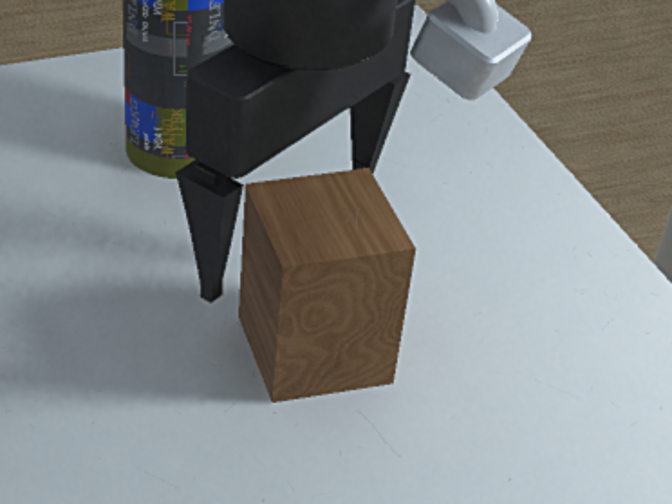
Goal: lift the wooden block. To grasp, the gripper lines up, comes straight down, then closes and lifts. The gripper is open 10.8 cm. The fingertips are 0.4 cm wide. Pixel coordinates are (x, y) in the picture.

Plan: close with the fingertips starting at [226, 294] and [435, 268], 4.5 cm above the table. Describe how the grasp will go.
It's held firmly, and lifts cleanly.
